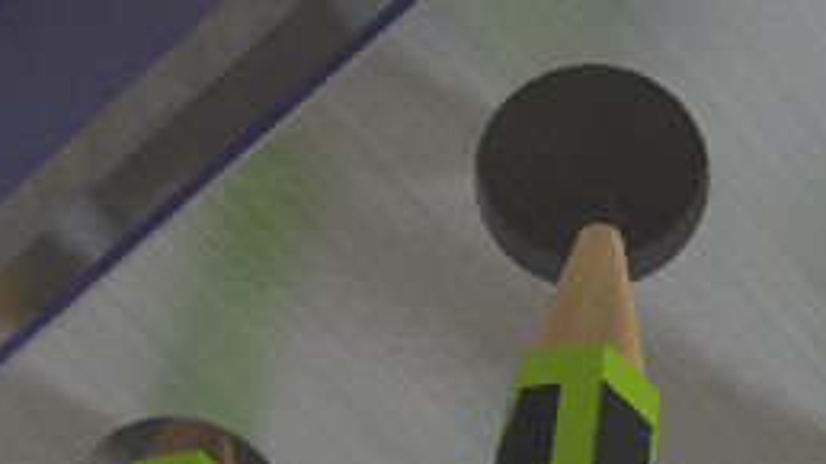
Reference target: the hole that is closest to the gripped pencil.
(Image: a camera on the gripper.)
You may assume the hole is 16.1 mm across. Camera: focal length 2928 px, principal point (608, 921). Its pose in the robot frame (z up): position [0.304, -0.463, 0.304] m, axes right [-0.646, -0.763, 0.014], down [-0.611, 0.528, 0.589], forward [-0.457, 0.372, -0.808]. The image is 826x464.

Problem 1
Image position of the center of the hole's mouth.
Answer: (591, 179)

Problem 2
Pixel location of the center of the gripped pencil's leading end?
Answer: (605, 193)

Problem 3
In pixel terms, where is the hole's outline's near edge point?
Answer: (588, 64)

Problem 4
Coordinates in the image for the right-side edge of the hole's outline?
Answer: (709, 176)

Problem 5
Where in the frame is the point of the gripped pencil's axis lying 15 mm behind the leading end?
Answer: (590, 322)

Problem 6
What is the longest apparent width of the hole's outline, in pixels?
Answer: 236

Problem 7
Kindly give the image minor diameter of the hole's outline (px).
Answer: 224

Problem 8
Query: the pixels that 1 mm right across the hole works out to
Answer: 14.7

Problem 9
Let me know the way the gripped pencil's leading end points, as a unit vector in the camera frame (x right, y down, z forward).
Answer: [0.06, -0.72, 0.69]

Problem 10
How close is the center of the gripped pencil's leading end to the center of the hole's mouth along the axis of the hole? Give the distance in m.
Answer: 0.0021 m

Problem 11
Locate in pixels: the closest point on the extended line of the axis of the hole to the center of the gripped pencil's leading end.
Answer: (592, 191)

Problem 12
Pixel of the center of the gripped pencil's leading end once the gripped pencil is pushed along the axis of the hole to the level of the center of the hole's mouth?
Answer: (605, 181)

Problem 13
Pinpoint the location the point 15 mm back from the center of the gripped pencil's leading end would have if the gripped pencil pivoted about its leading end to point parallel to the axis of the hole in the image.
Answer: (608, 285)

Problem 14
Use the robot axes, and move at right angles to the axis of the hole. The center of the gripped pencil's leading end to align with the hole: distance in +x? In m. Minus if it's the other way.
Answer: 0.0007

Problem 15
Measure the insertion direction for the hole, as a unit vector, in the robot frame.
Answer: [0.00, 0.00, -1.00]

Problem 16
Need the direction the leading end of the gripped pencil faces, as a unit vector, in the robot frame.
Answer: [0.08, -0.17, -0.98]

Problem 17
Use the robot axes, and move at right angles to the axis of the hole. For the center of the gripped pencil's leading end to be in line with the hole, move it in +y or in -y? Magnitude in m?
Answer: 0.0006 m +y

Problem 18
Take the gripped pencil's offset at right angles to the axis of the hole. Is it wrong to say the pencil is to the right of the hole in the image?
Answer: No

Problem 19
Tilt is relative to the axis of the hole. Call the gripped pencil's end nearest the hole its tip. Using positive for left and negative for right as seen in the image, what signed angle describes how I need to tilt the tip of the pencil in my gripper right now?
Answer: 5°

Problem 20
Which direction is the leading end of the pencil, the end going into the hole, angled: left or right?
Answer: right

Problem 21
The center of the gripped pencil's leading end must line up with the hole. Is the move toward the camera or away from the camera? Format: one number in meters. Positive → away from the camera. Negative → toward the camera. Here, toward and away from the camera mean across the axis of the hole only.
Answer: -0.0002

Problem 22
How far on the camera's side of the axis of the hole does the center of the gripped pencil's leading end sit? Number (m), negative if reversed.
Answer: -0.0002

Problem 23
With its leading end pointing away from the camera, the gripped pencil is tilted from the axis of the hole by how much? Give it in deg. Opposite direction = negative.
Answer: -10

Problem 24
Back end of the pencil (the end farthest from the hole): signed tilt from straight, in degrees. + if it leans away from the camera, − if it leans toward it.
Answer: 10°
